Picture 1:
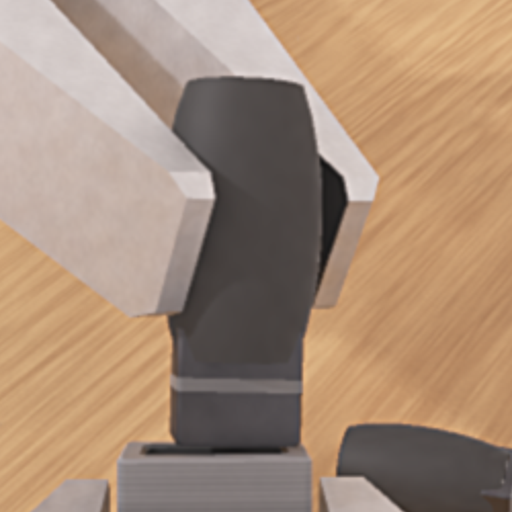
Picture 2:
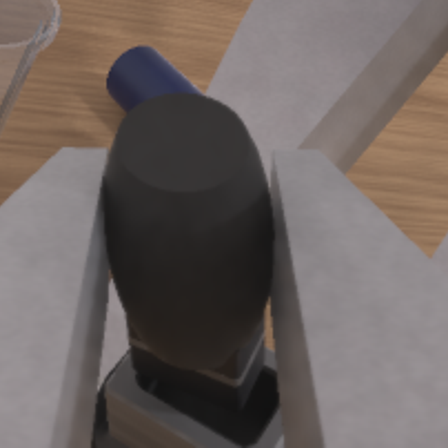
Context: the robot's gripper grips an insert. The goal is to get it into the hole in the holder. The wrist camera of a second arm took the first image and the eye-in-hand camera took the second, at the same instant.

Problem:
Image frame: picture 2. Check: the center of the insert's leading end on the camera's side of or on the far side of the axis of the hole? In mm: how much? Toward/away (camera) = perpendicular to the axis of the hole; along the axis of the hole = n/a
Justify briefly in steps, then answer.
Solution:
Picture 2: tip at (198, 364), hole at (212, 381)
Picture 1: tip at (233, 442), hole at (214, 448)
Let g be the gap along the axis, d the offset away from picture 2's camera, and s the offset to the right in picture 2
s ≈ -1.3 mm
In picture 2 it looks 1.6 mm out along the axis: 0.49 g + 0.87 d + 0.01 s = 1.6
In picture 1 it looks 0.6 mm out along the axis: 0.99 g - 0.11 d - 0.07 s = 0.6
Solving: g = 0.7 mm, d = 1.5 mm
=> far side, 1.5 mm
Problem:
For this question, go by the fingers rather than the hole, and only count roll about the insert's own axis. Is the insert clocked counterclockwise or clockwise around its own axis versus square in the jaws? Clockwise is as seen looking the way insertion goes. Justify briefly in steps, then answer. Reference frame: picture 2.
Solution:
Across its tip, its midline runs from (147, 343) to (251, 386)
Square in the fingers, that would run from (141, 365) to (256, 363)
So it's rolled about 25° clockwise
=> clockwise
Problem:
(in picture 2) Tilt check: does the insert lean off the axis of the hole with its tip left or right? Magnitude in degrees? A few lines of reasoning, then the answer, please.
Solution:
Tip at (198, 364)
30 mm back along its center line: (184, 171)
If it were straight, that would be at (197, 176)
The difference has a component of 12.6 px left
At about 11.81 px/mm, that's 12.6 / 11.81 = 1.1 mm
Its rear end leans asin(1.1 / 30) = 2° that way, so its tip points right
=> right, 2 degrees
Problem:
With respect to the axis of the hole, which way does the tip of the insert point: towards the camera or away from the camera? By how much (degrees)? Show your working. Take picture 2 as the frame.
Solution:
If it were straight, the insert would be seen about 30° from end-on
It's seen about 31° from end-on
Its rear end leans 31 - 30 = 1° away from the camera, so its tip points towards the camera
=> towards, 1 degree
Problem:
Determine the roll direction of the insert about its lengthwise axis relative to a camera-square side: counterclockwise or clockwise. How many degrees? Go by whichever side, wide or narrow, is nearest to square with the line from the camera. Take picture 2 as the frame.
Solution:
clockwise, 29 degrees
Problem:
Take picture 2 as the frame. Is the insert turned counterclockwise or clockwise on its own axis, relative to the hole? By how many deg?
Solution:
counterclockwise, 7 degrees
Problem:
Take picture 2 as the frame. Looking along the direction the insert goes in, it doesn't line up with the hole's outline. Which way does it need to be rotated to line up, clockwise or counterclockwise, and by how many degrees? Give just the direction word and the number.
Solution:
clockwise 7
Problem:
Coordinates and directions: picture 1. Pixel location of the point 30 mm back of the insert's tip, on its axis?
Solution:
(243, 127)
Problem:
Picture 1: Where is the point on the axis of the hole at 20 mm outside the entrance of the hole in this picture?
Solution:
(212, 239)
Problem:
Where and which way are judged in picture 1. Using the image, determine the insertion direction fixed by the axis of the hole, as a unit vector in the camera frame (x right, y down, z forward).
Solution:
[0.01, 1.00, 0.00]
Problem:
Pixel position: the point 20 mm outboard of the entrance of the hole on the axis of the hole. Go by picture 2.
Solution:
(212, 264)
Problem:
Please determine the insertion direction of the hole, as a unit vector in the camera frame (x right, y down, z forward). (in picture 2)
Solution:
[0.00, 0.75, 0.66]
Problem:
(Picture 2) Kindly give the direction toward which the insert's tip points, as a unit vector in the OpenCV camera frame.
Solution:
[0.04, 0.76, 0.65]
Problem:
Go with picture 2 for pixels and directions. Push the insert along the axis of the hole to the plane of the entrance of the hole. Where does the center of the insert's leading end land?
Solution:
(198, 368)
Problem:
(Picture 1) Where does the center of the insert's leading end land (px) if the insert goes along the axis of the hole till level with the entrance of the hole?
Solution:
(233, 449)
